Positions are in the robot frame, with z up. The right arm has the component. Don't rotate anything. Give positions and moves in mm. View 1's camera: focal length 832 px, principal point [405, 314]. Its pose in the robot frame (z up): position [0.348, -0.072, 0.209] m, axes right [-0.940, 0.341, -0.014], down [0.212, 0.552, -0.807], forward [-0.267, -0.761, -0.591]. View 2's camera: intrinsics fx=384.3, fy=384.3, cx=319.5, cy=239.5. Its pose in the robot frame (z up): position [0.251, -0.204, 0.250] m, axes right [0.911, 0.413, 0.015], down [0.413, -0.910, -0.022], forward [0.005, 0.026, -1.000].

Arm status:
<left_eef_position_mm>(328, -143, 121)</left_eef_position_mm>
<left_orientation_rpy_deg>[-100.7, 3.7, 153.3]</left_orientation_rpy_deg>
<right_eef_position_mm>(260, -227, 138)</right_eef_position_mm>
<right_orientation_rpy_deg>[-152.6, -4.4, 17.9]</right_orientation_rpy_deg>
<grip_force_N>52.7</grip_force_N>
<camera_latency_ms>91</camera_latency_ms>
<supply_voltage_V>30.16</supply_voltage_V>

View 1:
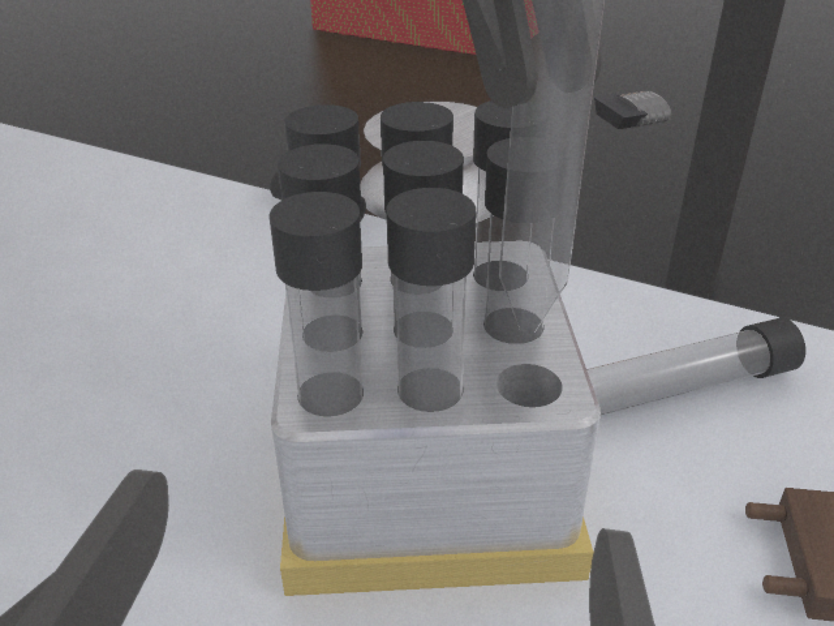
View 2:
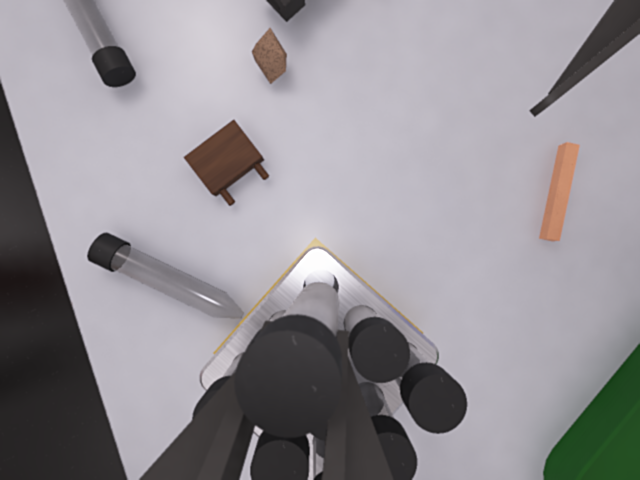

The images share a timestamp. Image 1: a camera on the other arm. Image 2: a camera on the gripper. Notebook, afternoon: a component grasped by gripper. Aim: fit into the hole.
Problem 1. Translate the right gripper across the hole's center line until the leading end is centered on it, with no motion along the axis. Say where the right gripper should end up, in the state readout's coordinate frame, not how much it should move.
(259, -225, 138)
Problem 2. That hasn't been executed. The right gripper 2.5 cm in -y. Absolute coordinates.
(260, -252, 138)
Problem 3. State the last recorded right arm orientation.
[-152.6, -4.4, 17.9]
